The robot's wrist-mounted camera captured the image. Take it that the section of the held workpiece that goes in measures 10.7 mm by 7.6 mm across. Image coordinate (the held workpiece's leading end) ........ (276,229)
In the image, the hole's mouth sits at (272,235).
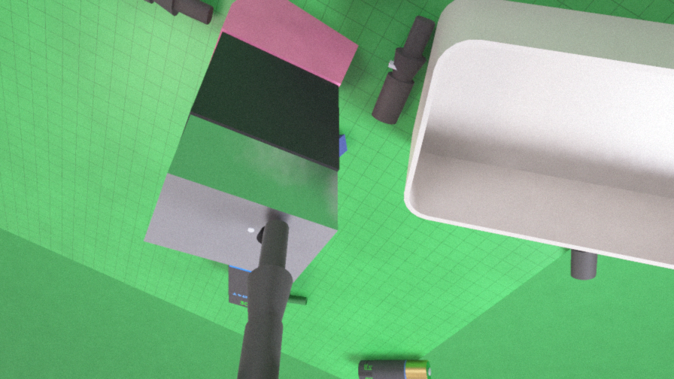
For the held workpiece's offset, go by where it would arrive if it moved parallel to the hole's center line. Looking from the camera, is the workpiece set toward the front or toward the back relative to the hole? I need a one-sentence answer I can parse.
It is set toward the front.

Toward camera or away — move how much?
7 mm away from the camera.

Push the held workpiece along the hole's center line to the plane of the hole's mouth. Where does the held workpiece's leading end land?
(277,223)

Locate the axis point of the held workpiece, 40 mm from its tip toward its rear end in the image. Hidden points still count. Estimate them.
(260,352)

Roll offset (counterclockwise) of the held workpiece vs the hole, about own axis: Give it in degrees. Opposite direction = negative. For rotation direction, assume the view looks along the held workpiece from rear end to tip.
12

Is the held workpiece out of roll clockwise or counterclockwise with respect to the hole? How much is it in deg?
Counterclockwise, 12°

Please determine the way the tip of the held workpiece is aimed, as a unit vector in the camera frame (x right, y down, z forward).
[0.00, -0.72, 0.70]

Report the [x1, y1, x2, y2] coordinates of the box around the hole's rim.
[256, 224, 287, 246]

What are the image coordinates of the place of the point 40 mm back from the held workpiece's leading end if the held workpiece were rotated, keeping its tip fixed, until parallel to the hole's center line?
(260,352)

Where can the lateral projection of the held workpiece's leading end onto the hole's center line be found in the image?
(271,242)

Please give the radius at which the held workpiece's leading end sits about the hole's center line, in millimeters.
7 mm
